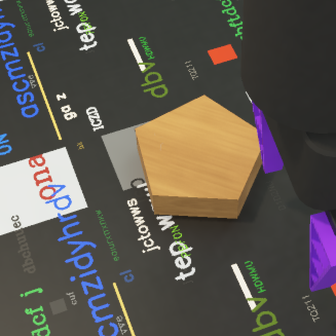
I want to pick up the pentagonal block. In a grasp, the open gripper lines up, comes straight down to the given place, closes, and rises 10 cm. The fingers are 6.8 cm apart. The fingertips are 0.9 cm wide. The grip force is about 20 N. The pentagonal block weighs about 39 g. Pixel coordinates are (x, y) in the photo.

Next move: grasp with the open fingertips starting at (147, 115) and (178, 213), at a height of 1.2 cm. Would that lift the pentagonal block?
Yes.
